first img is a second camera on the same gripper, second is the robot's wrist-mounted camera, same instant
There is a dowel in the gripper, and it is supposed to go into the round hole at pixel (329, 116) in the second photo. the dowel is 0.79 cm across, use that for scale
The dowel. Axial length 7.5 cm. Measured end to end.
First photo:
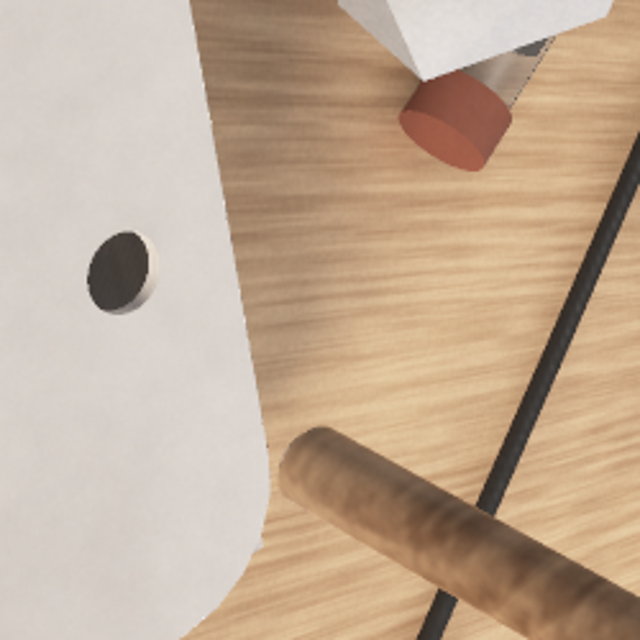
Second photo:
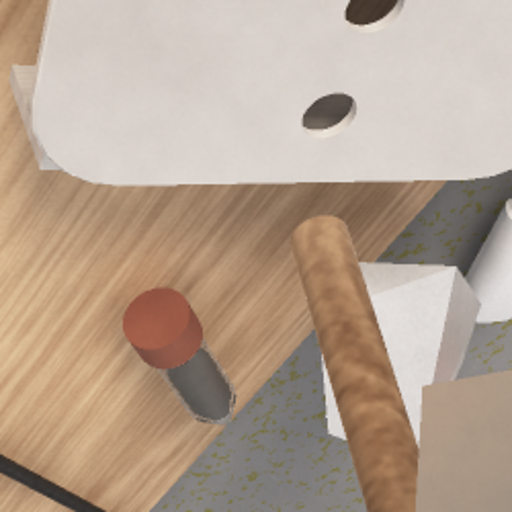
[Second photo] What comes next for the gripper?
Swing the dowel's back end 6° to the right and 6° away from the viewer, pivoting on its tip. Move the dowel 0.008 m to the right and 0.010 m away from the viewer. Then slide it straight in.
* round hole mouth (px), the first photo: (124, 273)
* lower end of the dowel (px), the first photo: (302, 459)
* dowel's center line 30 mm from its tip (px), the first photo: (543, 595)
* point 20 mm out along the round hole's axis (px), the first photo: (266, 320)
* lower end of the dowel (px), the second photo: (317, 231)
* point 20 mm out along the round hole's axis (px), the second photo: (378, 216)
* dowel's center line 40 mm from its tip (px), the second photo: (392, 476)
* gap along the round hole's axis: 0.025 m
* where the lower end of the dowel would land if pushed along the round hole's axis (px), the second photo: (257, 100)
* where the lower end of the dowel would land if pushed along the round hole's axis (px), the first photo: (126, 392)
